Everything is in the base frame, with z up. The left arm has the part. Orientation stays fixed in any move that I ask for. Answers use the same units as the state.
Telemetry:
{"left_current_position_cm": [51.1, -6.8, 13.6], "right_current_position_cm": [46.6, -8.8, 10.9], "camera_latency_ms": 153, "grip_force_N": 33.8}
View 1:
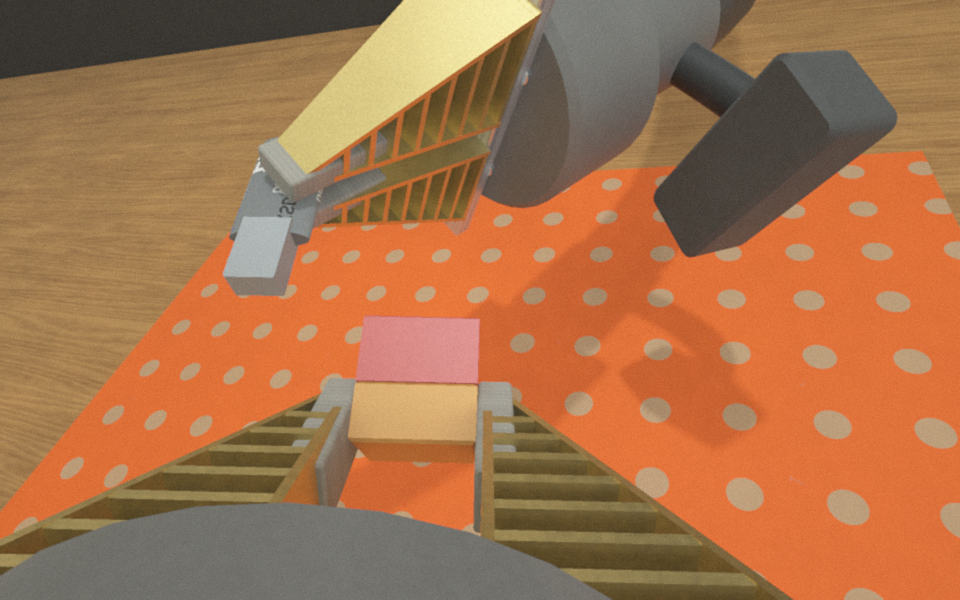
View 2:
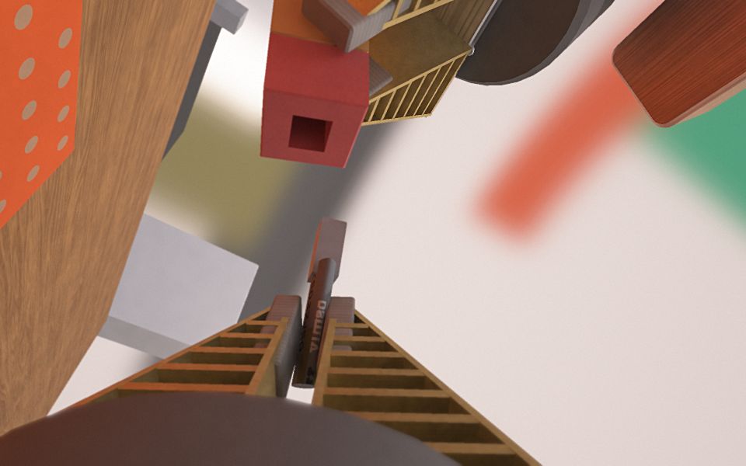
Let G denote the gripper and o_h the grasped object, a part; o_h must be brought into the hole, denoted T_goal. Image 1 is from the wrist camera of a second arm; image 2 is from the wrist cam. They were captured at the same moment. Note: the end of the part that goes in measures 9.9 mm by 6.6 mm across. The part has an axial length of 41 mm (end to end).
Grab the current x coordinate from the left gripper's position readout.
51.1
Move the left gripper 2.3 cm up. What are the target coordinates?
[51.1, -6.8, 15.9]
